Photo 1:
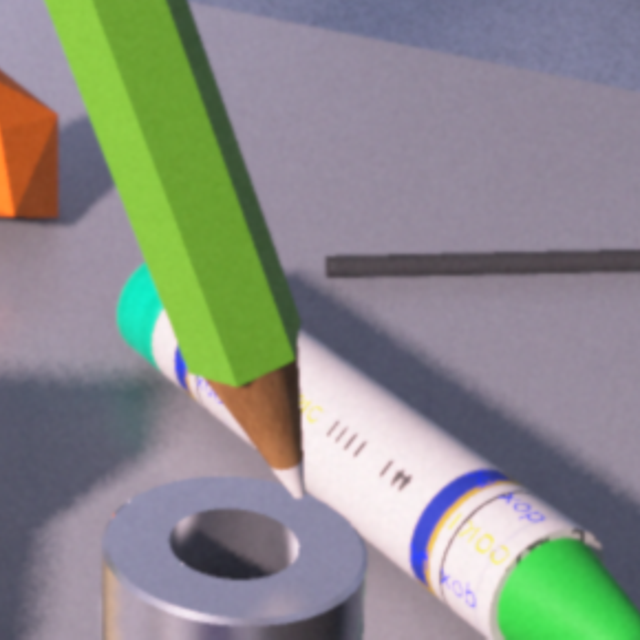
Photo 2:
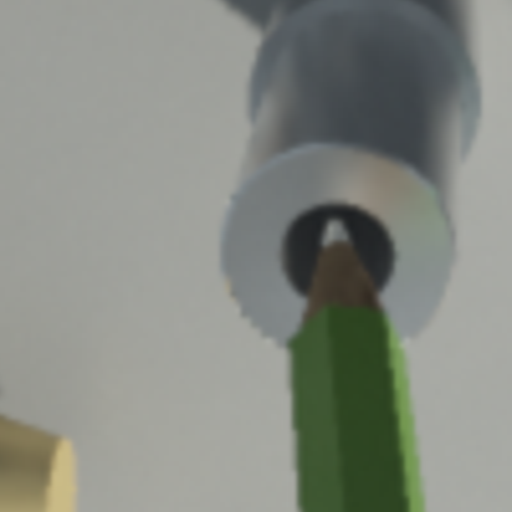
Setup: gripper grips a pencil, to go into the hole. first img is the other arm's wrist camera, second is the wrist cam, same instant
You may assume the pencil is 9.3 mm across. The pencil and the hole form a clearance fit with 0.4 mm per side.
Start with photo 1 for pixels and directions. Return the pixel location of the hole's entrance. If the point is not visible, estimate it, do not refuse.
(233,543)

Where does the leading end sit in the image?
(299,493)

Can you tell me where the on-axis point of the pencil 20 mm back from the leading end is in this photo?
(223,288)

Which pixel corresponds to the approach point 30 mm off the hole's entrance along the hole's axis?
(244,193)

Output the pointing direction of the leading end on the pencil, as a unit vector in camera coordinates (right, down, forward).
[0.37, 0.83, 0.43]

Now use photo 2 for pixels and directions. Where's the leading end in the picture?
(334,224)

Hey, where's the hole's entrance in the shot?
(337,256)

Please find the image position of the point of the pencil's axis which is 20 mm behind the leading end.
(351,396)

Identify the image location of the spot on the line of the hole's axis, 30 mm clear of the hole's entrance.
(309,417)

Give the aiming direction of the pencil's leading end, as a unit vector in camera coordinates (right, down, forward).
[-0.10, -0.64, 0.76]

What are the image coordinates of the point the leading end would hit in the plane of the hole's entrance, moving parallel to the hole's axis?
(338,203)

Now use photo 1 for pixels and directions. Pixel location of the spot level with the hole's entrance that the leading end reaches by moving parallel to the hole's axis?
(297,546)

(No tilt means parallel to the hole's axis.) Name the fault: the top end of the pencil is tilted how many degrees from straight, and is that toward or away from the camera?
9.0 degrees toward the camera

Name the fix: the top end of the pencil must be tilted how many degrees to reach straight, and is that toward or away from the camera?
9.0 degrees away from the camera

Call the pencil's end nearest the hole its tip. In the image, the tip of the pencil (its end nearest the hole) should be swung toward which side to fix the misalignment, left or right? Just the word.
left

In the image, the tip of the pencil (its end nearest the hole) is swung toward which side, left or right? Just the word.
right
